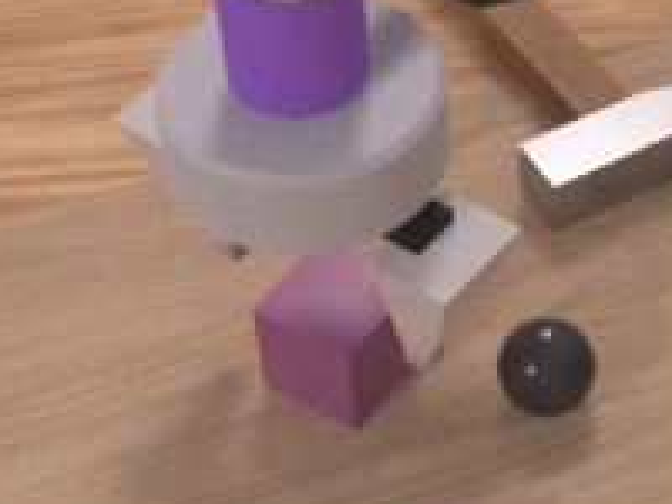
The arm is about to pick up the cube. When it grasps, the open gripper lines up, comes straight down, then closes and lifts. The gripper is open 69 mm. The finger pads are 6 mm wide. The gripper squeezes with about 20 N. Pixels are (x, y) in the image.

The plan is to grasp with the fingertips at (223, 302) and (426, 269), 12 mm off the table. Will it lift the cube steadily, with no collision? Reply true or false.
false
